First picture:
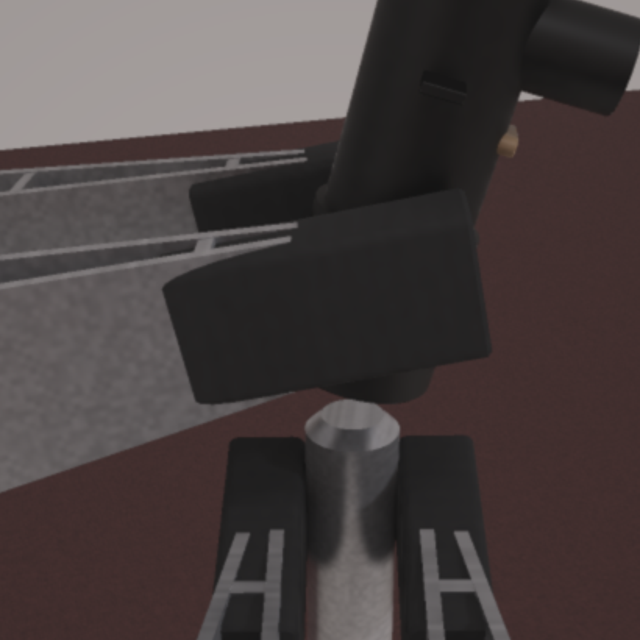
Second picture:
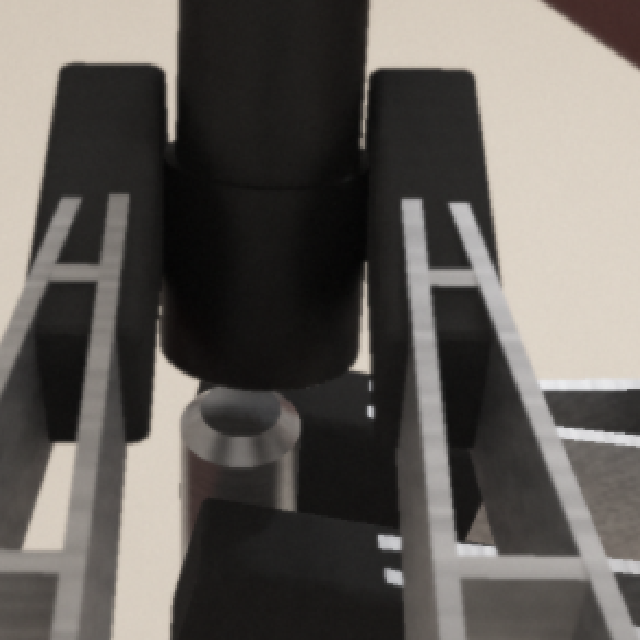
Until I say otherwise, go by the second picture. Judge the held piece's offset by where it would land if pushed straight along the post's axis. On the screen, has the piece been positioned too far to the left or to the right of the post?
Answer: It has been positioned too far to the right.
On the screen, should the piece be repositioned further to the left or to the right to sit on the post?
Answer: It should be repositioned further to the left.
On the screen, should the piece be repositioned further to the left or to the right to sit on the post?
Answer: It should be repositioned further to the left.
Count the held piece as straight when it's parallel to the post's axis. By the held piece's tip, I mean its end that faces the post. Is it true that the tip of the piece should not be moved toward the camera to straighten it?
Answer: Yes
